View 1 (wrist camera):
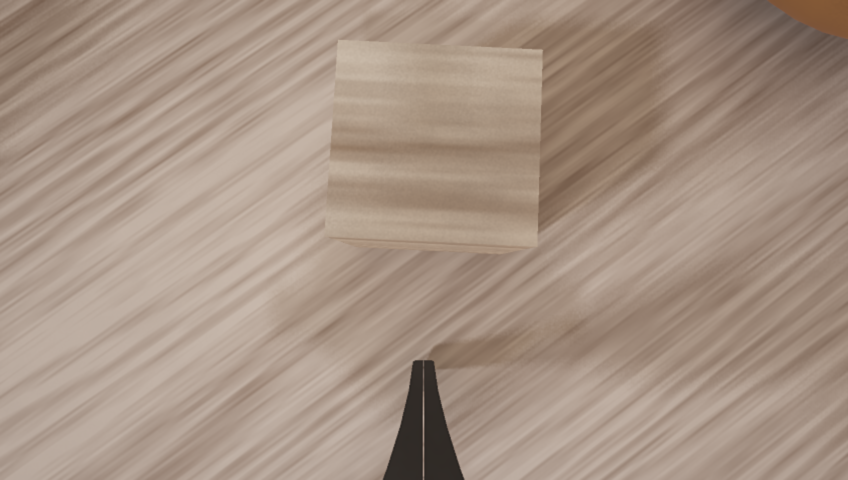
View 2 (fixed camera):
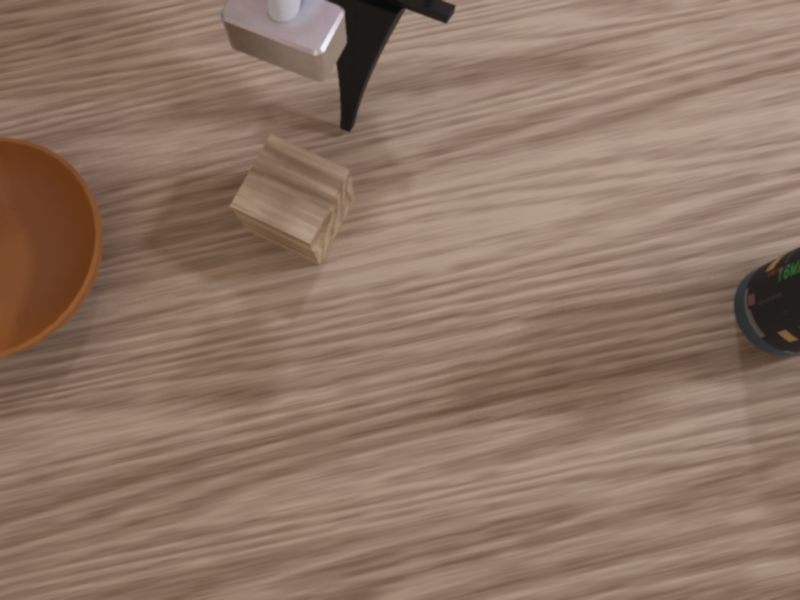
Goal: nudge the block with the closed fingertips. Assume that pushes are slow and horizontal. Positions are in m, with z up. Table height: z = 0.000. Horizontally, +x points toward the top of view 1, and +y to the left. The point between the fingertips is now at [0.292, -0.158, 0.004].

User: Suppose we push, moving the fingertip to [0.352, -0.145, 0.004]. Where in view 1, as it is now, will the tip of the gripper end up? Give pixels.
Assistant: [390, 211]

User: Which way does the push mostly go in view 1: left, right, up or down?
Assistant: up

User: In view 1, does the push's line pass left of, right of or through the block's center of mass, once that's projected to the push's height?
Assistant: Left of it

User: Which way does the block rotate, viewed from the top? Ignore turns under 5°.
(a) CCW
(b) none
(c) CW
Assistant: c
